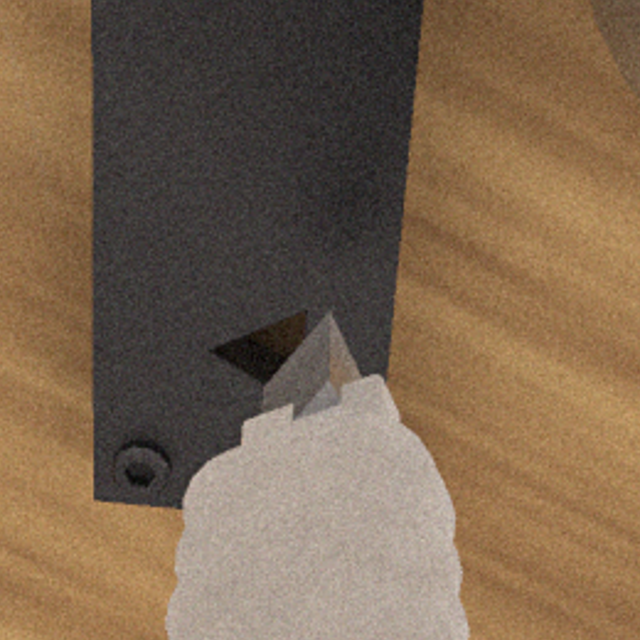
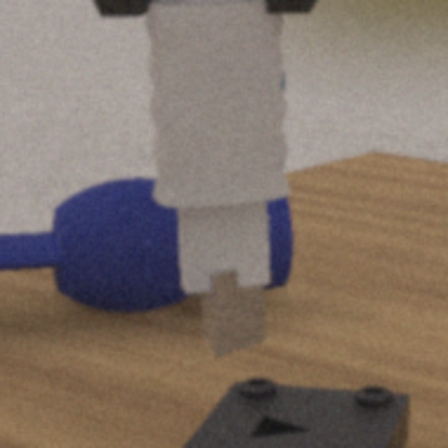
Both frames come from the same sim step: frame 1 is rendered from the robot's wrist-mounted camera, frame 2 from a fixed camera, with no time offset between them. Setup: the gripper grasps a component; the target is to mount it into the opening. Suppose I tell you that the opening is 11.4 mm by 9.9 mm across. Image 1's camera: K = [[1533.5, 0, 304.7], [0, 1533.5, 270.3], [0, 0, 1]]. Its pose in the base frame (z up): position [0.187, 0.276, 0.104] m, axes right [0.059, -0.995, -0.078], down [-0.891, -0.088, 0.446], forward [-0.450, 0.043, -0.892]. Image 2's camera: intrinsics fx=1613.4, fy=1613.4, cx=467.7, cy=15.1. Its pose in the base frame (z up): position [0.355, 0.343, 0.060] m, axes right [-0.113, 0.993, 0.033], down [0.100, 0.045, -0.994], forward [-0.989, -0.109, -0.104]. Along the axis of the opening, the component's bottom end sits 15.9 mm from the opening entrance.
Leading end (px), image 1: (322, 364)
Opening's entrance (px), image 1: (271, 356)
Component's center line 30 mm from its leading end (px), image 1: (318, 562)
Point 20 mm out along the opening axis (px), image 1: (249, 463)
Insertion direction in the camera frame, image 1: [0.08, -0.45, 0.89]
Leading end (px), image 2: (228, 346)
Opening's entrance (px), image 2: (276, 427)
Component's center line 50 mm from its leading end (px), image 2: (214, 28)
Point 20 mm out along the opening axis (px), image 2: (279, 307)
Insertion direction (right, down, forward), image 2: [-0.03, 0.99, 0.10]
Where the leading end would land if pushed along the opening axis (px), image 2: (226, 444)
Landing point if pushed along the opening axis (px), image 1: (332, 285)

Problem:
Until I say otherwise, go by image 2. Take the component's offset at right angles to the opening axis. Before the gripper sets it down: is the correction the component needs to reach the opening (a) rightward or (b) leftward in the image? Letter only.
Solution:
a

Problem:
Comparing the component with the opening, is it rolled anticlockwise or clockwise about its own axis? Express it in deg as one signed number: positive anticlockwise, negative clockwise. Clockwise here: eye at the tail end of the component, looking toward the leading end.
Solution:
+26.7

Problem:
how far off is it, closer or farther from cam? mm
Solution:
closer, 7.3 mm

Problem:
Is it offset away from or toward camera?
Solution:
Toward

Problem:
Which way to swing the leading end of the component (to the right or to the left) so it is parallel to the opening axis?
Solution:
Left
